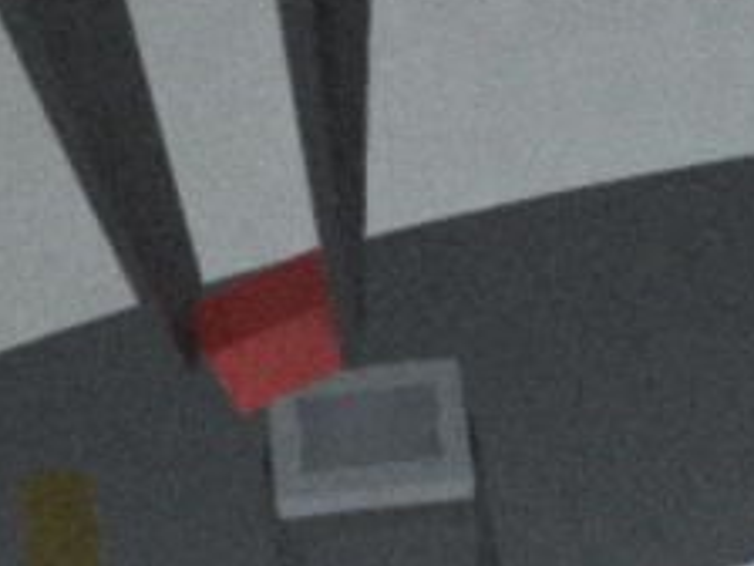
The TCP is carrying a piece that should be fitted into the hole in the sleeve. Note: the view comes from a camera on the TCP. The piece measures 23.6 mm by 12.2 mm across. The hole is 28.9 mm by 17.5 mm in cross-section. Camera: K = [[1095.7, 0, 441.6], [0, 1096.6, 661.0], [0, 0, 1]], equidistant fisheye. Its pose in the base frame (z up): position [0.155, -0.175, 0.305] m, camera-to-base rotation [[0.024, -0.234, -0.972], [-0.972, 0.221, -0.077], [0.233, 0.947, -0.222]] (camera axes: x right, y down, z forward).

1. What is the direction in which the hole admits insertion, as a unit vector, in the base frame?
[-1.00, -0.02, 0.01]
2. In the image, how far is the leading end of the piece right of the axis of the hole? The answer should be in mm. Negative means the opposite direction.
-11.9
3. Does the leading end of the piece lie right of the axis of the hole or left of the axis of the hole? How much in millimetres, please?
11.9 mm left
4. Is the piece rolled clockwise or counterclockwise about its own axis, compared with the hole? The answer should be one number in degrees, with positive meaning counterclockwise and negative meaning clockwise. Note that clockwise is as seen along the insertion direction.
18
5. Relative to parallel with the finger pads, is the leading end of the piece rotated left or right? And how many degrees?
5° right
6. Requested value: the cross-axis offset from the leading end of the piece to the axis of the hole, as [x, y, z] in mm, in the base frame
[0.2, -11.8, 1.7]
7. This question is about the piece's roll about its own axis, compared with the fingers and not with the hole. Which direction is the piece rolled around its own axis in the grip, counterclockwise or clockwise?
Counterclockwise
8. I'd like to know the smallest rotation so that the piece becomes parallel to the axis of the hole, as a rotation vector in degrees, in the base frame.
[0, 3, -6]
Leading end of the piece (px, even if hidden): (292, 361)
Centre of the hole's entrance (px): (368, 426)
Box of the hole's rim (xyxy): [295, 382, 443, 473]
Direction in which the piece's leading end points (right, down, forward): [0.09, 0.17, 0.98]
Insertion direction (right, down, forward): [-0.01, 0.24, 0.97]
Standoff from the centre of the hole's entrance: 29.9 mm
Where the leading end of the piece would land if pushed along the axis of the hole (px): (310, 432)
